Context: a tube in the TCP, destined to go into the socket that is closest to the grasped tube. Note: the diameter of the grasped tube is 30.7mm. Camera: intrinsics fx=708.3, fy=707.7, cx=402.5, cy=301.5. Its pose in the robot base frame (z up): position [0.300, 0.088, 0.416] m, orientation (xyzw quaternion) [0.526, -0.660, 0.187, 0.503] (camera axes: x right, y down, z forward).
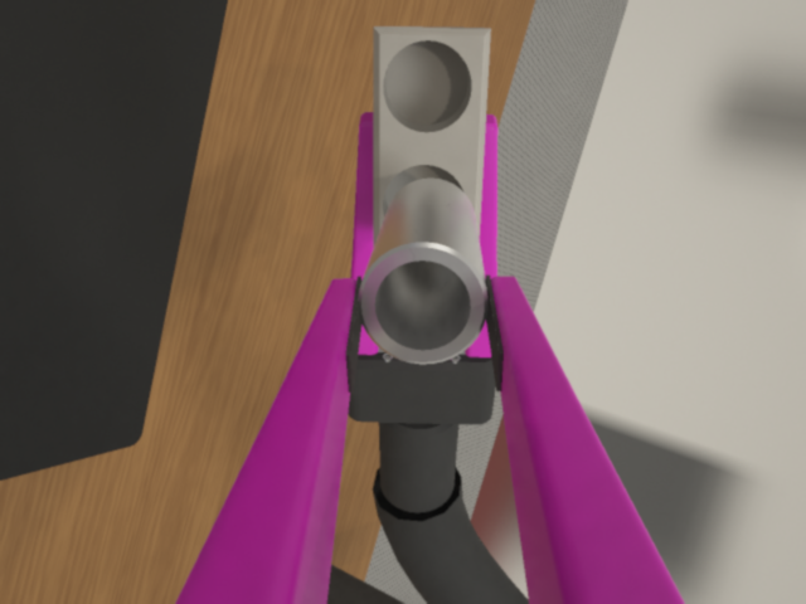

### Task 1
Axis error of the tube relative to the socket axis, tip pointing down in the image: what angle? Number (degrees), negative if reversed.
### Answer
1.2

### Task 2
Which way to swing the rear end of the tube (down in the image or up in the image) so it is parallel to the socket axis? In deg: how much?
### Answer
1.2° down

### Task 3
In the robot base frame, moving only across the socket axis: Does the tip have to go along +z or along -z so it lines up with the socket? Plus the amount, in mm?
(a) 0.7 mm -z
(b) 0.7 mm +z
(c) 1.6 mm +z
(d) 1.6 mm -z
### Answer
d

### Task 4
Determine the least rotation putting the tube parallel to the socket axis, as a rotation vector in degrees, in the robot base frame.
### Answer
[2, -1, 1]

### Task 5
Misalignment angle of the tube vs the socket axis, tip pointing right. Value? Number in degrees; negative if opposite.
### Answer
2.1

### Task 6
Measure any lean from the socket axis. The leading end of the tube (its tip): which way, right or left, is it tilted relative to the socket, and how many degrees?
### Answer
Right, 2.1°

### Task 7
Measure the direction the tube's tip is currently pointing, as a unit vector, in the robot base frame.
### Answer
[-0.13, -0.89, -0.44]

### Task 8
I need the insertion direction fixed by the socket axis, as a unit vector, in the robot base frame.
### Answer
[-0.11, -0.87, -0.48]
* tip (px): (430,223)
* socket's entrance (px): (424,206)
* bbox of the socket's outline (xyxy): [383, 165, 465, 246]
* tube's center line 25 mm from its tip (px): (428,242)
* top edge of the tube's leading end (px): (431,178)
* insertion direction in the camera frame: [0.02, -0.37, 0.93]
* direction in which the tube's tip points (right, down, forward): [0.06, -0.35, 0.94]
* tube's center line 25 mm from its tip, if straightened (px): (431,244)
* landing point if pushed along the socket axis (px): (429,204)
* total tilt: 2.4°
